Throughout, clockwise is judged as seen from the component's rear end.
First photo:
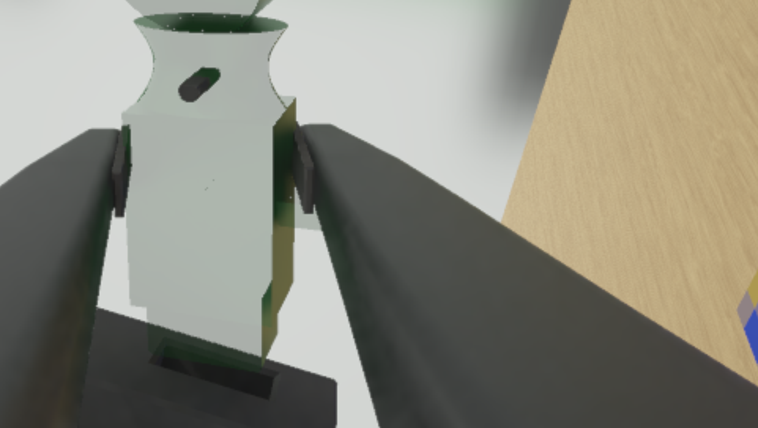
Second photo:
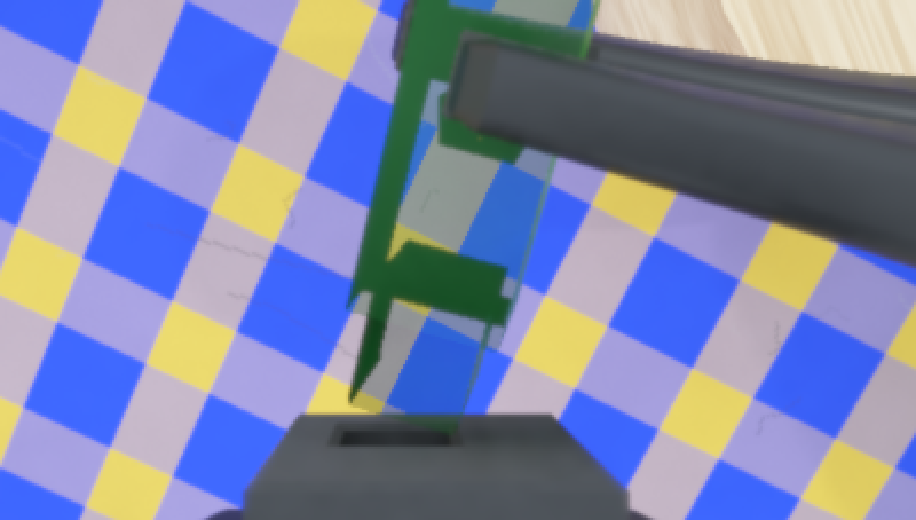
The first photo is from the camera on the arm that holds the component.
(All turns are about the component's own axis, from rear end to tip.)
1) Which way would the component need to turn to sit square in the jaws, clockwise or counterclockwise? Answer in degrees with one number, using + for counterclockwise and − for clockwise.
19

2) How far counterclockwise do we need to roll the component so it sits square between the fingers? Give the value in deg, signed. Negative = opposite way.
19
